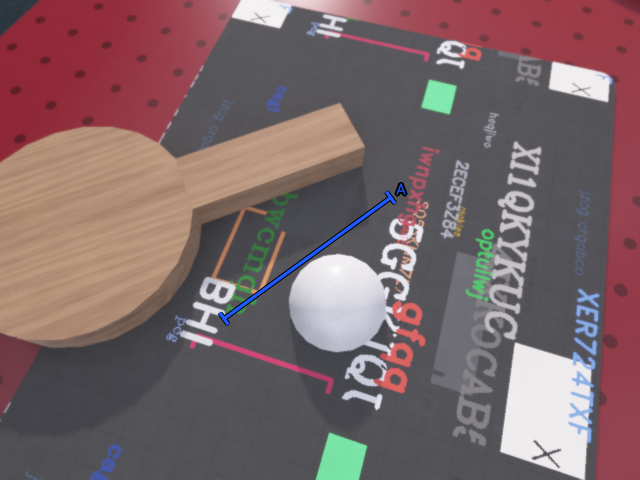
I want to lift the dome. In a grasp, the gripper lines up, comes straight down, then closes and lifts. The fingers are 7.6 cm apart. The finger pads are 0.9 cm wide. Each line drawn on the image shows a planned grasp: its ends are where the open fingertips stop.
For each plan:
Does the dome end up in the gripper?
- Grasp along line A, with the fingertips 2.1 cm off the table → No.
